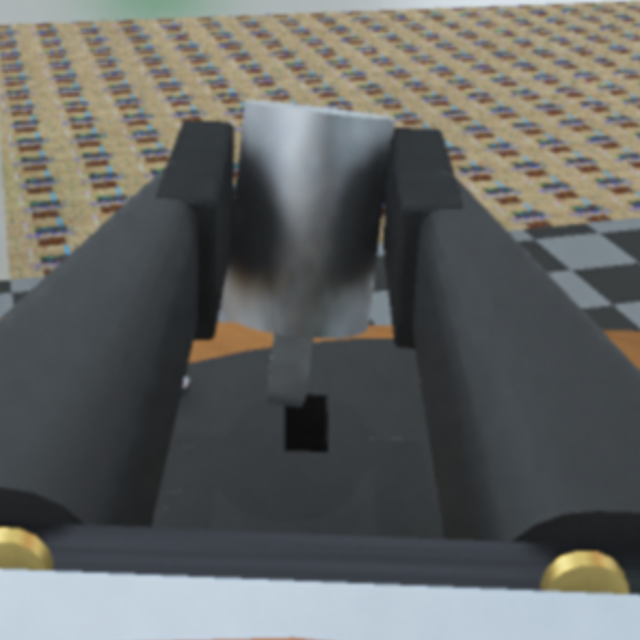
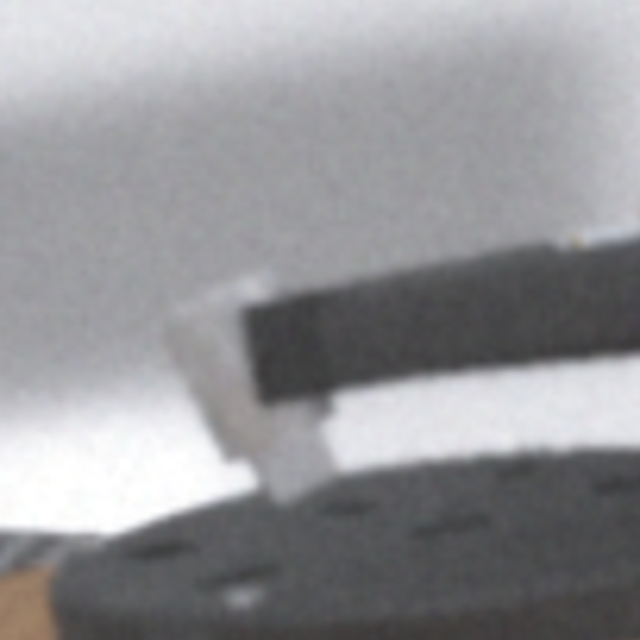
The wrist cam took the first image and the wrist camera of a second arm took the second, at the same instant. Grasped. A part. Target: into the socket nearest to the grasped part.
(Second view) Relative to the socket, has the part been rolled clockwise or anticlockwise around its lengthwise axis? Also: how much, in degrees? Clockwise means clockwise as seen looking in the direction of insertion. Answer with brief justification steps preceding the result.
Across its bottom, its midline runs from [277, 504] to [332, 474]
Matched to the socket, that would run from [278, 504] to [332, 474]
So it's rolled about 2° clockwise
Answer: 2° clockwise
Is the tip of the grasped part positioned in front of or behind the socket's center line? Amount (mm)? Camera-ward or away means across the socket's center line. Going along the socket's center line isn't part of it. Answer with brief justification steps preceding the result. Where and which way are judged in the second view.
The second view: bottom at [305, 489], socket at [240, 576]
The first view: bottom at [285, 392], socket at [306, 421]
Let g be the gap along the axis, d the offset away from the second view's camera, and s the offset to the right in the second view
s ≈ 14.2 mm
In the second view it looks 13.7 mm out along the axis: 0.98 g + 0.2 d - 0.01 s = 13.7
In the first view it looks -3.0 mm across the axis (right is positive): 0.93 d - 0.36 s = -3.0
Solving: g = 13.7 mm, d = 2.3 mm
Answer: 2.3 mm behind
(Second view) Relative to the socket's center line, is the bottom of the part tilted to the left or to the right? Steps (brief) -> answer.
Bottom at [305, 489]
30 mm back along its center line: [233, 340]
If it were straight, that would be at [279, 326]
The difference has a component of 47.4 px to the left
At about 5.58 px/mm, that's 47.4 / 5.58 = 8.5 mm
Its rear end leans asin(8.5 / 30) = 16° that way, so its bottom points to the right
Answer: right
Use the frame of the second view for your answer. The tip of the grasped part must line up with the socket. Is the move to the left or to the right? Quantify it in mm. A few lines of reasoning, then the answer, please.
Bottom at [305, 489], socket at [240, 576]
Gap along the axis ≈ 13.6 mm
Pushed straight in, it lands at [316, 562]
Its miss has a component of 77.3 px to the right
Scale that way ≈ 5.45 px/mm
Offset = 77.3 / 5.45 = 14.2 mm
Answer: 14.2 mm left
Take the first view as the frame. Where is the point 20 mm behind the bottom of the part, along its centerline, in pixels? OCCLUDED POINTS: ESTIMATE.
[303, 248]
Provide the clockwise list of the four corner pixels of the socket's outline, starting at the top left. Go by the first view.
[285, 394], [325, 394], [328, 451], [285, 450]
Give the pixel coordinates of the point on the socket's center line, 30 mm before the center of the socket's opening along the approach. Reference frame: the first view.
[313, 241]
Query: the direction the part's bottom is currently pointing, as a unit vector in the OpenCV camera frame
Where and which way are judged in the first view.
[-0.12, 0.99, 0.08]
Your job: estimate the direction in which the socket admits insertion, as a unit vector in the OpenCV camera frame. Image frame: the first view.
[-0.03, 0.94, 0.35]
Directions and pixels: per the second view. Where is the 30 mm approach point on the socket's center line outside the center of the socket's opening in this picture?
[213, 414]
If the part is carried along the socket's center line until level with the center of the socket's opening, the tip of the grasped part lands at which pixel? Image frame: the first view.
[283, 476]
